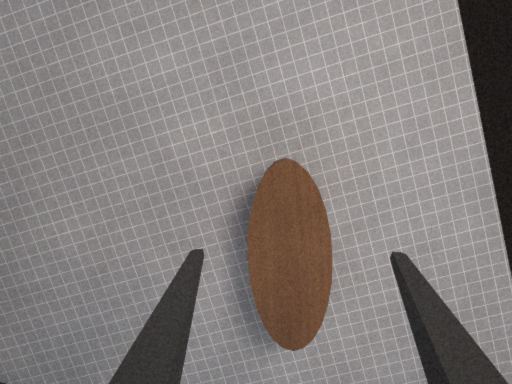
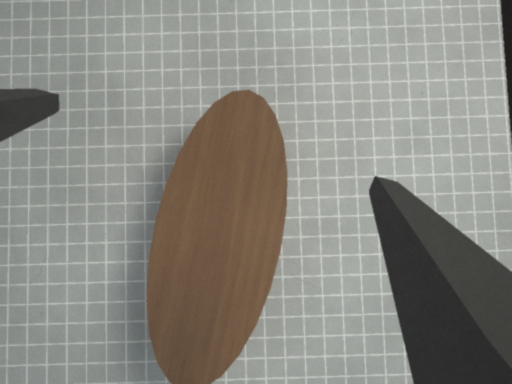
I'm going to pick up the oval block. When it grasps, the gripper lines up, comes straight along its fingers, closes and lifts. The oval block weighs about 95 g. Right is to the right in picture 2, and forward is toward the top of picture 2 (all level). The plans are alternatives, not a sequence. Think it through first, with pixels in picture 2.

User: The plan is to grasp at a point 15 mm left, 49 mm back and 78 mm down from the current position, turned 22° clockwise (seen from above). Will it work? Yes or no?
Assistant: Open fingertips: (129, 227) and (271, 335)
Their height above the table: 15 mm
Way in: clear.
The fingers overlap it by 15 mm from their tips.
Width at the pads: 57 mm
Once gripped, the pads press on it about 15° from head-on.
Weight: about 95 g
Center of mass: (220, 234)
The pads can hold that.
Answer: Yes

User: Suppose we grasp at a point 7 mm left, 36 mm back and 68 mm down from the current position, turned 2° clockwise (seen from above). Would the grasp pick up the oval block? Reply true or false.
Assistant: Open fingertips: (126, 227) and (307, 280)
Their height above the table: 25 mm
Way in: clear.
The fingers overlap it by 4 mm from their tips.
Width at the pads: 55 mm
Once gripped, the pads press on it about 5° from head-on.
Weight: about 95 g
Center of mass: (220, 234)
The pads can hold that.
Answer: true

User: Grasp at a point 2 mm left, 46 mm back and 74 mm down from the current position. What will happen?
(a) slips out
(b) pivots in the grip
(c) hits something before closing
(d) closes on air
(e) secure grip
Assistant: Open fingertips: (140, 252) and (317, 298)
Their height above the table: 19 mm
Way in: clear.
The fingers overlap it by 11 mm from their tips.
Width at the pads: 53 mm
Once gripped, the pads press on it about 5° from head-on.
Weight: about 95 g
Center of mass: (220, 234)
The pads can hold that.
Answer: e

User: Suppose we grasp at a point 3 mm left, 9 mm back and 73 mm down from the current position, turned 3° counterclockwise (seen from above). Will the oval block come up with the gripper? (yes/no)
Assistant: Open fingertips: (138, 176) and (315, 211)
Their height above the table: 20 mm
Way in: clear.
The fingers overlap it by 10 mm from their tips.
Width at the pads: 54 mm
Once gripped, the pads press on it head-on.
Weight: about 95 g
Center of mass: (220, 234)
The pads can hold that.
Answer: yes
